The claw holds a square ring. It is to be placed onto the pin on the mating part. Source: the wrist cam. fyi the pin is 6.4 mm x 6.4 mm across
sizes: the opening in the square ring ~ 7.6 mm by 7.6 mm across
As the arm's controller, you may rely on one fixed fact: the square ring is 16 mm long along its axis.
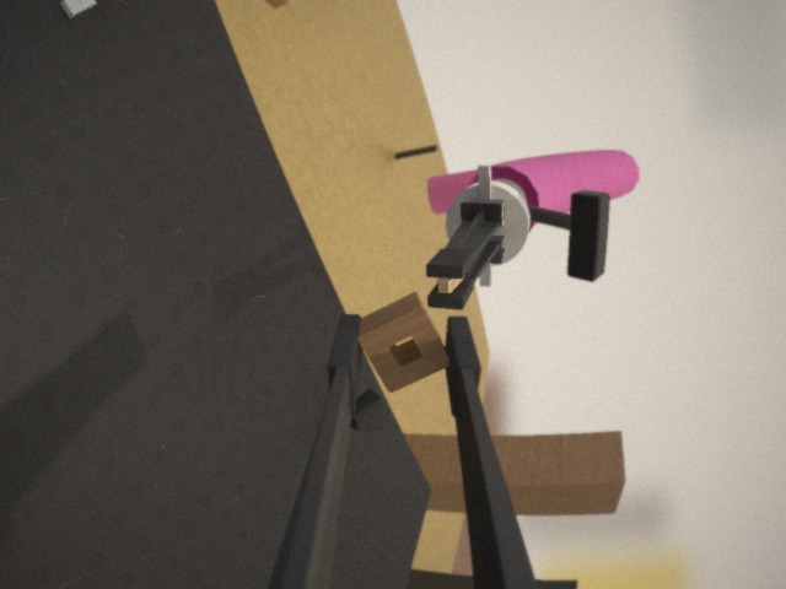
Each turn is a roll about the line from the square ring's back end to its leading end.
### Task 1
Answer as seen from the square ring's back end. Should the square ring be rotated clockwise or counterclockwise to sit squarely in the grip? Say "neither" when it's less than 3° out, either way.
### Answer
Clockwise

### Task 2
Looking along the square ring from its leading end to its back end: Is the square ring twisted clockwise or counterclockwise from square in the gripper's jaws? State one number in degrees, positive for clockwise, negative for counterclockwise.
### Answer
+27
